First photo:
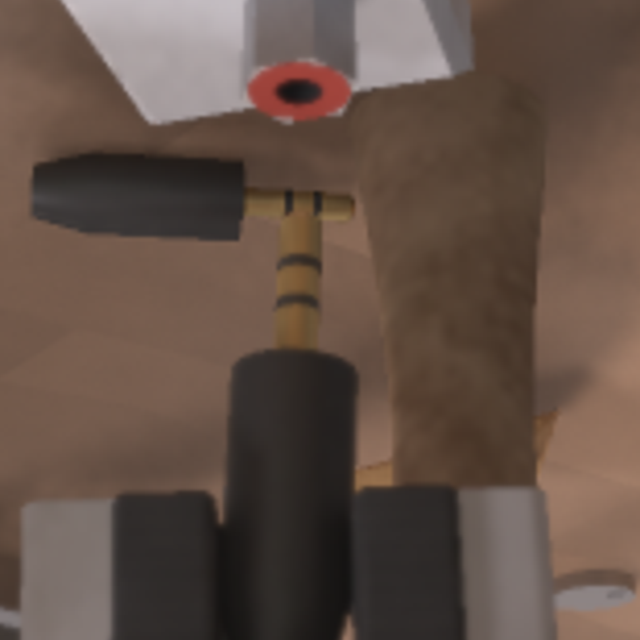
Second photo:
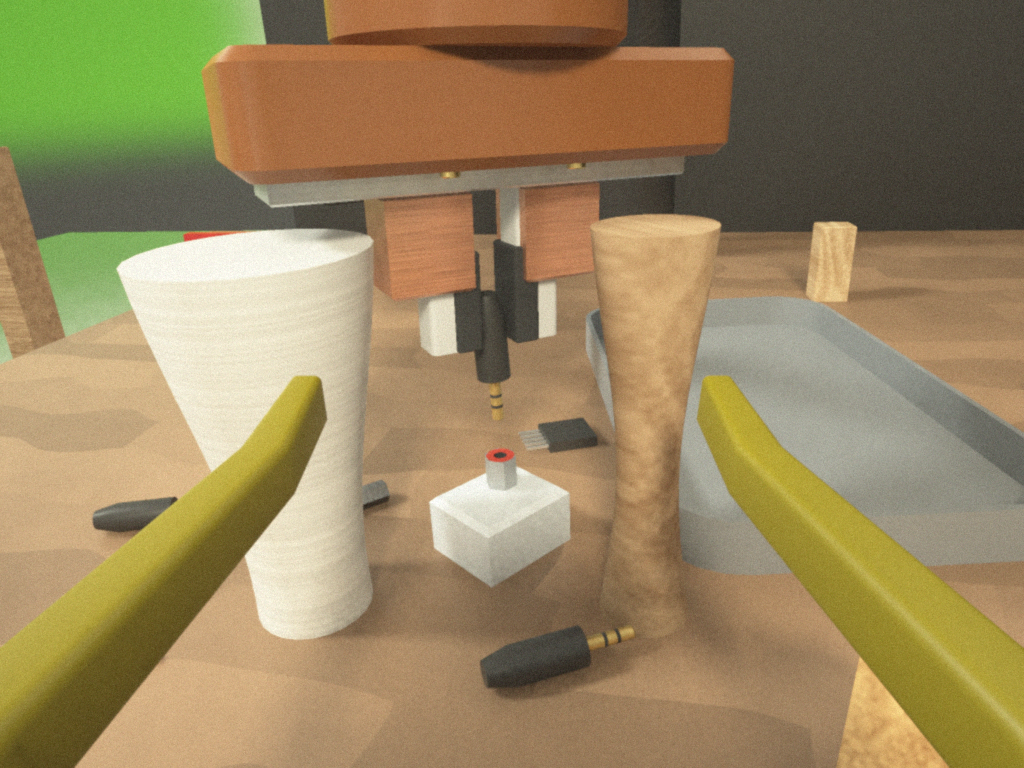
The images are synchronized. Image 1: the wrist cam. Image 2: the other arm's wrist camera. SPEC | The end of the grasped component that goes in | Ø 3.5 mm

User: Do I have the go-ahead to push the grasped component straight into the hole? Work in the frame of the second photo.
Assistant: Not yet. Swing the grasped component's tail end 2.3 degrees right, pivoting on its leading end. Then slide it straight in.
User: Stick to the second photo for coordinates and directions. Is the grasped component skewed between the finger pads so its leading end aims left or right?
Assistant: Right
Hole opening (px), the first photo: (298, 91)
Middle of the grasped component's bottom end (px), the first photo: (301, 218)
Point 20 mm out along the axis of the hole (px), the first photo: (299, 301)
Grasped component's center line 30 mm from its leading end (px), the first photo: (286, 570)
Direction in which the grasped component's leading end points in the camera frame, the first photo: [0.04, -0.94, 0.34]
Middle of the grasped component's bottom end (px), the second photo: (498, 418)
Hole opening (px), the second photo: (500, 455)
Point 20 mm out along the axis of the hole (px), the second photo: (496, 396)
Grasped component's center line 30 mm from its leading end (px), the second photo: (488, 325)
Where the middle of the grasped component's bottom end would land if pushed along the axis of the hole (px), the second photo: (500, 455)
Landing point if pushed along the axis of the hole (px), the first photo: (301, 91)
